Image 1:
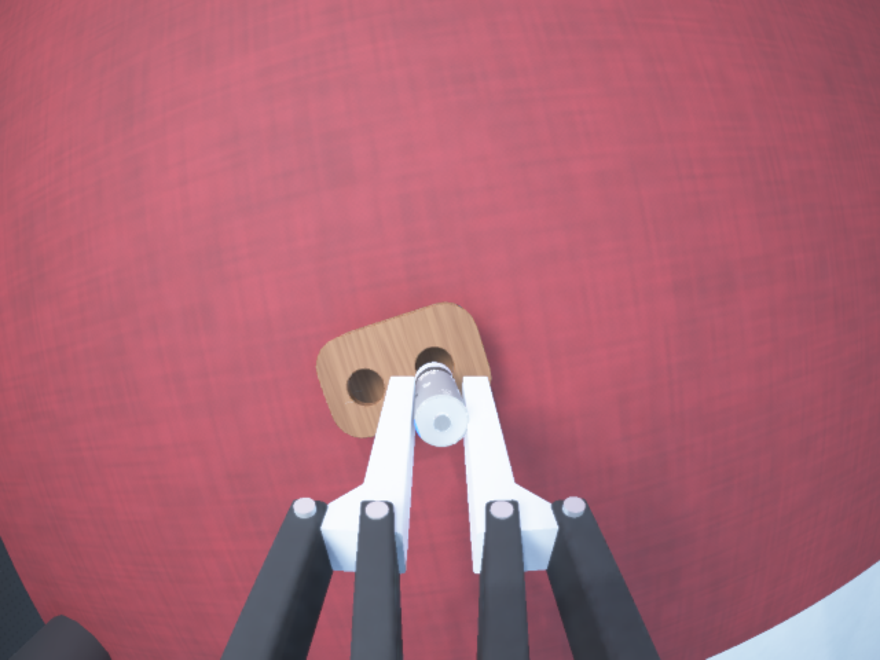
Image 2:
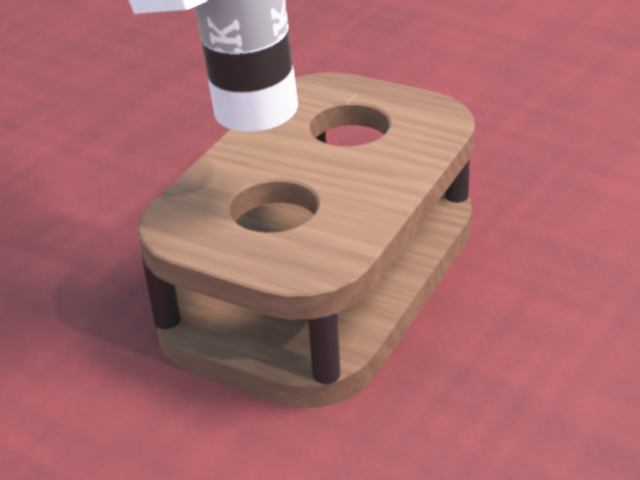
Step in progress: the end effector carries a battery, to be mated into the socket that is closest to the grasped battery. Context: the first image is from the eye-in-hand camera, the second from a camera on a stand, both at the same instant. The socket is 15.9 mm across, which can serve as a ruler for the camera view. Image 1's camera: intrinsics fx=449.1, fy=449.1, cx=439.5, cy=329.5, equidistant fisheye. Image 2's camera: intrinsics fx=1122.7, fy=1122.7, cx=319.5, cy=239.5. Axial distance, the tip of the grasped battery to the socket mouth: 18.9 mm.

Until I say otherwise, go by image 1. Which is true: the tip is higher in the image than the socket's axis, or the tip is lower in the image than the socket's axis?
Lower

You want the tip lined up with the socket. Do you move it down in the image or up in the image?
Up

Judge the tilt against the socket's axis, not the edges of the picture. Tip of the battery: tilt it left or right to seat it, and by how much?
Right by 3.0°

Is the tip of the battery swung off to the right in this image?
No.
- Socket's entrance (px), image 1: (434, 366)
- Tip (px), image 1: (434, 381)
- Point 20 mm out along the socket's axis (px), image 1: (434, 376)
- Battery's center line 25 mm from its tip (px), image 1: (437, 398)
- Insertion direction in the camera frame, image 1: [0.00, -0.09, 1.00]
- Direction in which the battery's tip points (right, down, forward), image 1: [-0.05, -0.10, 0.99]
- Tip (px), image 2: (256, 109)
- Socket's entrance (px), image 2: (273, 204)
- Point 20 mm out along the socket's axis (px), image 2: (264, 108)
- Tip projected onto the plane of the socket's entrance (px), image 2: (265, 199)
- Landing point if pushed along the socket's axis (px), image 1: (434, 371)
